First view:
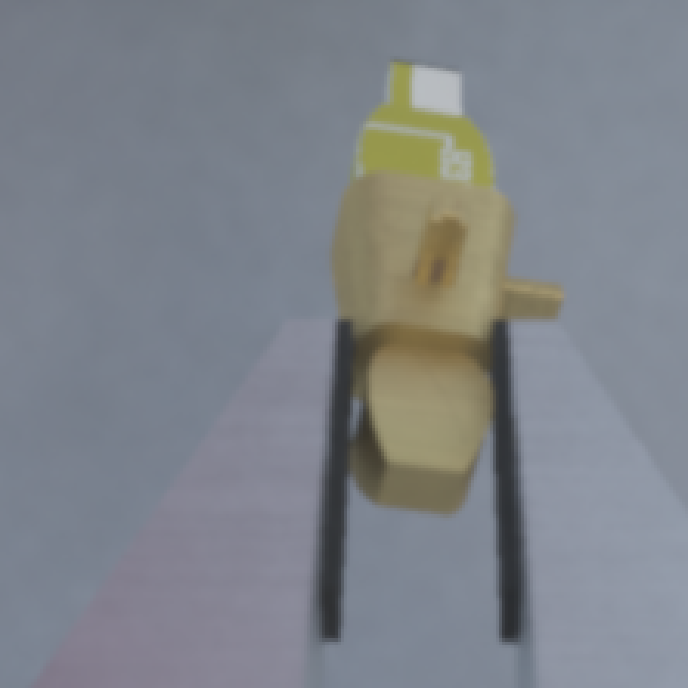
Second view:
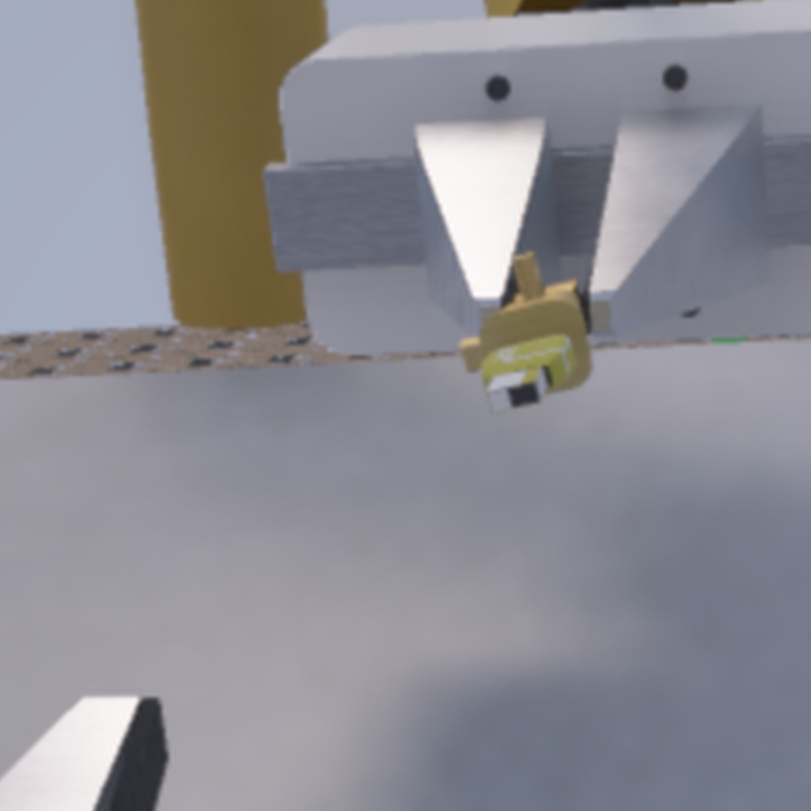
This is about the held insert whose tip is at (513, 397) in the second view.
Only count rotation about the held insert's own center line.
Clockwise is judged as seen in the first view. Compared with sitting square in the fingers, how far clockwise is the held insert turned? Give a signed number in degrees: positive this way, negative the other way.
11
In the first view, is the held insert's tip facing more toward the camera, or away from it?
away
